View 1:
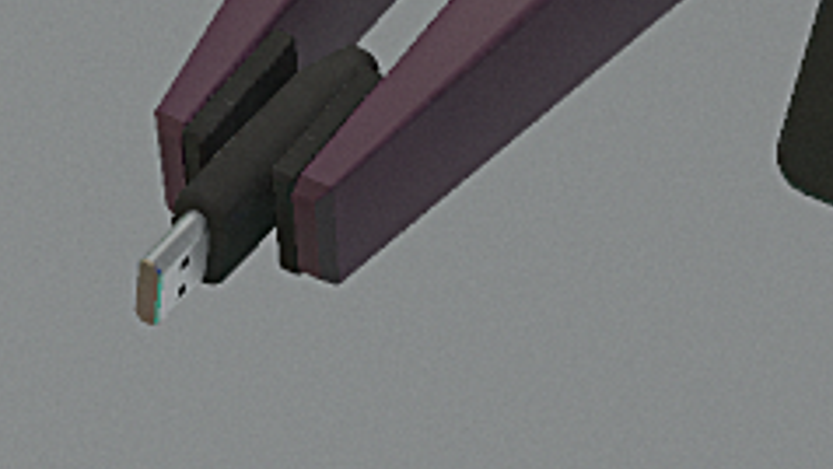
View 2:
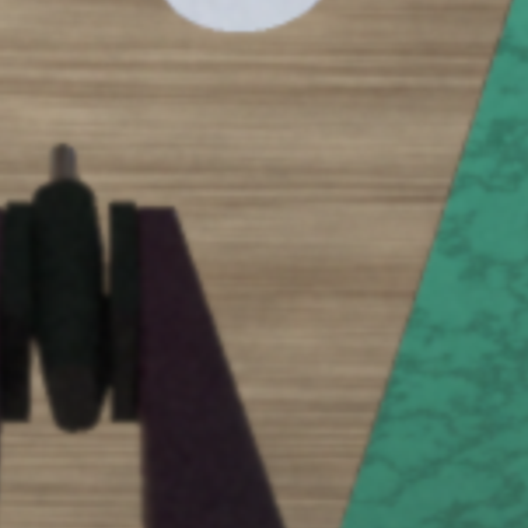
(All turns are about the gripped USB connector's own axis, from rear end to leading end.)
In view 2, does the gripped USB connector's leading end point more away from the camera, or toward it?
Away
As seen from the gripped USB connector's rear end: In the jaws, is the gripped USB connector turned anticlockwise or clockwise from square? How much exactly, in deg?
9° anticlockwise
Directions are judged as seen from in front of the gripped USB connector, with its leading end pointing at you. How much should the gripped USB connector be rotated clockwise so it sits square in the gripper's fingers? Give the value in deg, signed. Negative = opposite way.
-9
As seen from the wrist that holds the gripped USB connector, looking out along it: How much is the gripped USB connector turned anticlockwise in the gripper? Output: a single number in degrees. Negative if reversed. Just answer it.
9
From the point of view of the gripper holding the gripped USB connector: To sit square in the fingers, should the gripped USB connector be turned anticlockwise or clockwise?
Clockwise
